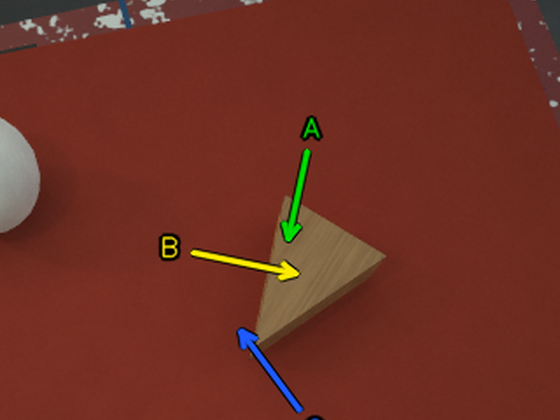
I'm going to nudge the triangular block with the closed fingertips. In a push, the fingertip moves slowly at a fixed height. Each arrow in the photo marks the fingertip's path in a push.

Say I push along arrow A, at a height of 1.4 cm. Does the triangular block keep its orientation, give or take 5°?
No.
